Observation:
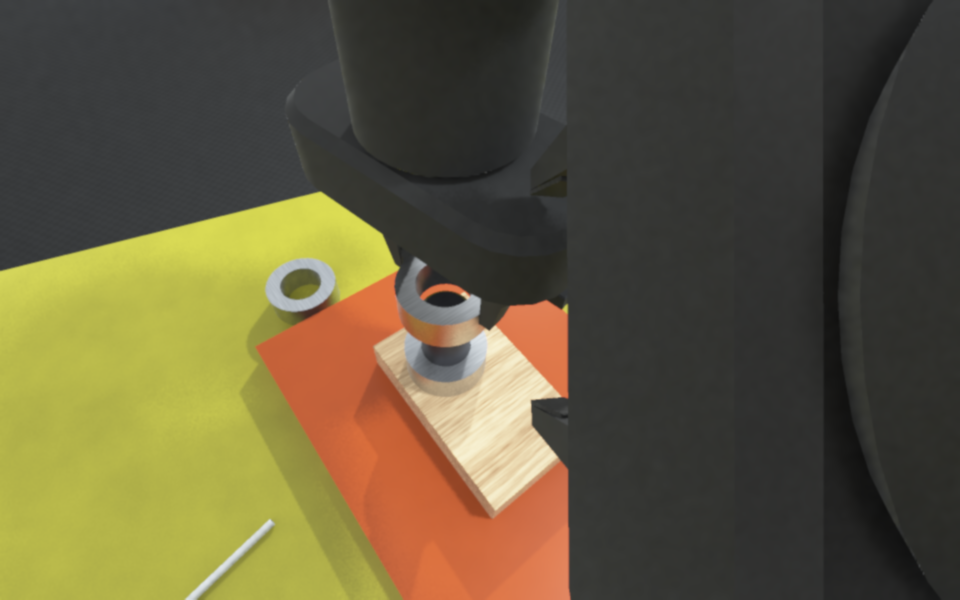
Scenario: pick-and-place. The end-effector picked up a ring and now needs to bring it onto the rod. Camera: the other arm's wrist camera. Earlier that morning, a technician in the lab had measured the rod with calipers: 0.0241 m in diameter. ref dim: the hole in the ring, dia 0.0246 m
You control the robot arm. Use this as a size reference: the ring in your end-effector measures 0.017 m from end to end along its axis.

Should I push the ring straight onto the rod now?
Yes. It's lined up and straight, so slide it straight on.
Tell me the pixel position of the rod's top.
(445, 309)
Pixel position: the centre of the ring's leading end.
(445, 306)
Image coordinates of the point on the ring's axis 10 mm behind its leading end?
(445, 292)
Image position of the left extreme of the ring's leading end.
(398, 307)
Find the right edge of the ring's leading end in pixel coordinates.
(492, 305)
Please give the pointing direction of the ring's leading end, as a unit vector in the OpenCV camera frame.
[-0.05, 0.58, 0.81]
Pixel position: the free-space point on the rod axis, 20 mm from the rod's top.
(445, 282)
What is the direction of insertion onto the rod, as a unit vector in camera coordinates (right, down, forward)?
[-0.05, 0.58, 0.81]
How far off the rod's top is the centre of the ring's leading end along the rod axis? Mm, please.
2 mm
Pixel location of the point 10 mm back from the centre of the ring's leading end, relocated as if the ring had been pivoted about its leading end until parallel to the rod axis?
(445, 292)
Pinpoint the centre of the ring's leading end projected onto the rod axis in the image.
(445, 306)
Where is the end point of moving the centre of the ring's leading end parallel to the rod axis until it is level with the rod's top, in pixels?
(445, 309)
